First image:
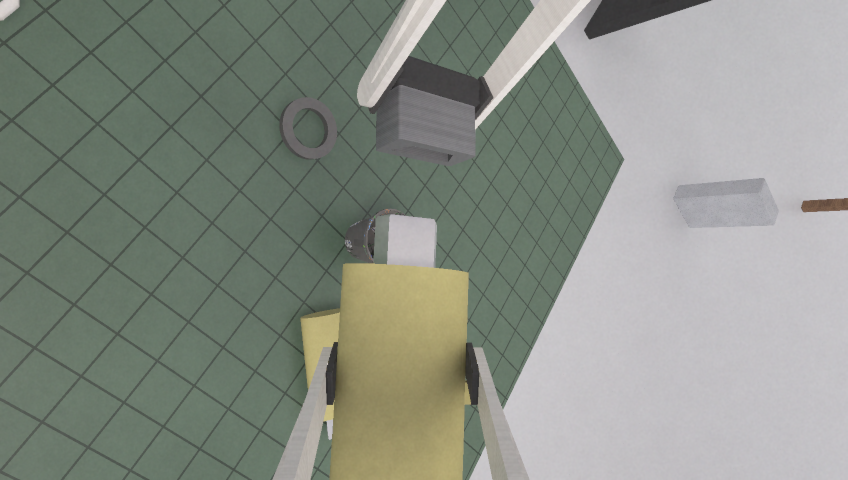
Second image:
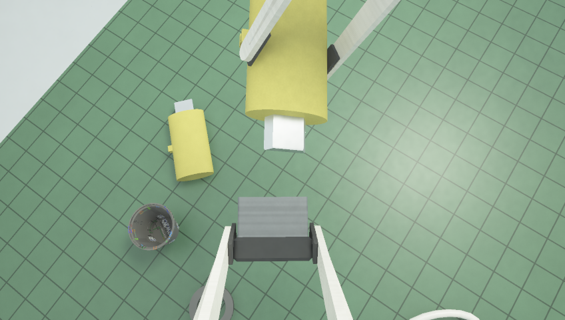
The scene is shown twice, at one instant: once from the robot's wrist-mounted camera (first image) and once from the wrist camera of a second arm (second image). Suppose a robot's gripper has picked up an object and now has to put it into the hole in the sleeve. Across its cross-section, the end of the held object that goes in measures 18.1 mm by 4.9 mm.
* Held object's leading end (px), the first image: (409, 218)
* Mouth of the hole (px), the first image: (426, 153)
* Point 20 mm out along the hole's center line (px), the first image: (426, 221)
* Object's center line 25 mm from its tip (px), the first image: (405, 308)
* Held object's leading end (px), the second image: (286, 150)
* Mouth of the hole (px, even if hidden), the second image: (272, 198)
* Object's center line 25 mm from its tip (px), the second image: (287, 93)
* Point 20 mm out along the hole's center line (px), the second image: (272, 149)
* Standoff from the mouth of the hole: 20 mm
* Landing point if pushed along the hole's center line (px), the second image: (286, 198)
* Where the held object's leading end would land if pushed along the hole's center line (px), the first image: (410, 149)
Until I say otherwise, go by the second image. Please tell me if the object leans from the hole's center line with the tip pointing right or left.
Left
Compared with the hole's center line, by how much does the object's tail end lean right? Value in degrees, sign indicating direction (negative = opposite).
2
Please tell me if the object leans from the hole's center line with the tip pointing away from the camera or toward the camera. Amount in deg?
2° toward
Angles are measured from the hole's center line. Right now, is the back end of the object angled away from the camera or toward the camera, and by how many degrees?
Away from the camera, 2 degrees
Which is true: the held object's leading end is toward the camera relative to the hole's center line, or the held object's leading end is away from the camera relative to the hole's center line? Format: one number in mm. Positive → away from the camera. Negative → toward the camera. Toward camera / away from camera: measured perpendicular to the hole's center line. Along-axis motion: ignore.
0
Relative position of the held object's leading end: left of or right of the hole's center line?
Right
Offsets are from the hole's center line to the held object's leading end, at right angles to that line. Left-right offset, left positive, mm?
-6 mm
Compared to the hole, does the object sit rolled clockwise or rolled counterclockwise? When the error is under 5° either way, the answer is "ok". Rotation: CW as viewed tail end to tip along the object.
Counterclockwise
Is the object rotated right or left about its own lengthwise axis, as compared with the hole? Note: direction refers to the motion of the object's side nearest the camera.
Right
